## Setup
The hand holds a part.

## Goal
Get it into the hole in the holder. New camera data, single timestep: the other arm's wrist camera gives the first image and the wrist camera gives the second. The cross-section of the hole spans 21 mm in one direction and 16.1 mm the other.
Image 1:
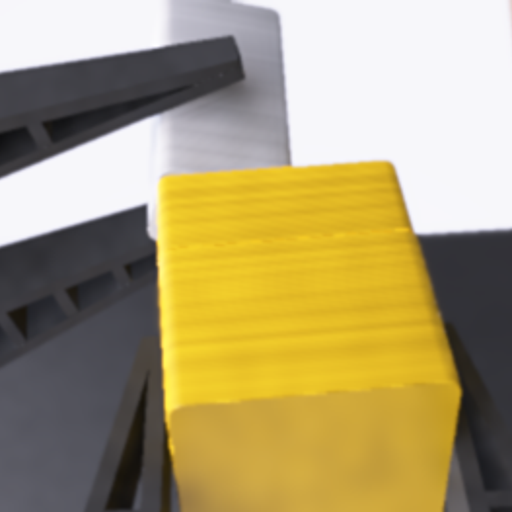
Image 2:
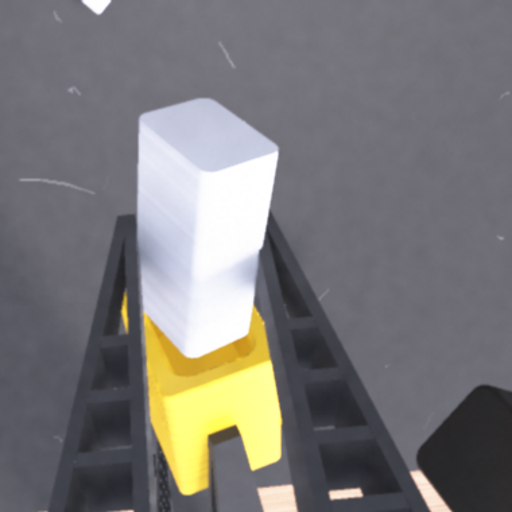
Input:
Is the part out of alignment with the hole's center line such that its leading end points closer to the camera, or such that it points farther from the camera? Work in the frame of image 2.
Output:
Closer

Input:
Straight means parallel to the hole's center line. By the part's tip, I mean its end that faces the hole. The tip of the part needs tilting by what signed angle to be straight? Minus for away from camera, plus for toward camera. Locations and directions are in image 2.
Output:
-5.8°

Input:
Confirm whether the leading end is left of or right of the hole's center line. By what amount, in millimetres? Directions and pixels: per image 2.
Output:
0.9 mm left

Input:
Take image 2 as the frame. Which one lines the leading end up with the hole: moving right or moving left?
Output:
Right

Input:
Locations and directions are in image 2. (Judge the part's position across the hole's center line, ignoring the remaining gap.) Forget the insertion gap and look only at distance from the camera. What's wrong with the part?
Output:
Too close to the camera.

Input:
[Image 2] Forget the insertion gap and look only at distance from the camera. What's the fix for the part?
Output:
Move it away from the camera.

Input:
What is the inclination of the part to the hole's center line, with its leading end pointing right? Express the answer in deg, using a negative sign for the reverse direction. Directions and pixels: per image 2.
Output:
-9.1

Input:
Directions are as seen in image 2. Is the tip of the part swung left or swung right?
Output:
It's swung left.

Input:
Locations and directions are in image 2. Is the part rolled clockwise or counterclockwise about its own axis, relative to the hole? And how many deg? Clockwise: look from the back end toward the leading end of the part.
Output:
13.8° counterclockwise

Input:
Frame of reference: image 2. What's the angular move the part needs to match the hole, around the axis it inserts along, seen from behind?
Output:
13.8 degrees clockwise

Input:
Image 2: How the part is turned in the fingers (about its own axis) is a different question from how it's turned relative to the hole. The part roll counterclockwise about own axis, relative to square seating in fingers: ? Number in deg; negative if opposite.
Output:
30.3

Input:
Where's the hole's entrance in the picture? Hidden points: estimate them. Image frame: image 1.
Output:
[278, 246]

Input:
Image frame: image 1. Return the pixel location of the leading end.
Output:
[220, 214]

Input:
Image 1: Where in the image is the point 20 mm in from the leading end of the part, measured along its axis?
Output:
[217, 110]

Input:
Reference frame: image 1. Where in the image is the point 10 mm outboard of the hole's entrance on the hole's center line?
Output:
[270, 199]

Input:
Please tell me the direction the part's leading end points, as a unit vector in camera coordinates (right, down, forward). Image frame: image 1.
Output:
[0.06, 0.87, -0.50]

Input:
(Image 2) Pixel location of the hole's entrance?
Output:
[196, 323]

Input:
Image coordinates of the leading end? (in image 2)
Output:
[190, 314]

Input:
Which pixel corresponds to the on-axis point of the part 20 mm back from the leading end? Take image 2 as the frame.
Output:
[199, 222]

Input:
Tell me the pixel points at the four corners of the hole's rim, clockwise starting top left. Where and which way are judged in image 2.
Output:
[141, 300], [214, 275], [256, 348], [177, 377]

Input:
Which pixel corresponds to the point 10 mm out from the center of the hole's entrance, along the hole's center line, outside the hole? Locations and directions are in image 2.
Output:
[192, 289]

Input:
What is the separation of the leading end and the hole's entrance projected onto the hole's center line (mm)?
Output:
11.5

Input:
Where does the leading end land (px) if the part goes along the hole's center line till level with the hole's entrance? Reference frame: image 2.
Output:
[195, 353]

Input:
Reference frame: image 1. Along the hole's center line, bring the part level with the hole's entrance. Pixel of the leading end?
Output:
[226, 268]

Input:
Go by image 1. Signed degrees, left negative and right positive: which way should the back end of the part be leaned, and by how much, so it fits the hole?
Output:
-3.7°

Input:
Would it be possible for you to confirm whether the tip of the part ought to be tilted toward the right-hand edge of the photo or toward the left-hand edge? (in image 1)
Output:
It ought to be tilted toward the right-hand edge.

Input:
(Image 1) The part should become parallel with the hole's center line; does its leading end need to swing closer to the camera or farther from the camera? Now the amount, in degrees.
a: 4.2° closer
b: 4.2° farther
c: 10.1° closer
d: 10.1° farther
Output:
c

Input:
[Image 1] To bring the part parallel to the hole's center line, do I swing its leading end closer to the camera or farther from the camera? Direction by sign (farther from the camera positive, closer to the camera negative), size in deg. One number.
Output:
-10.1
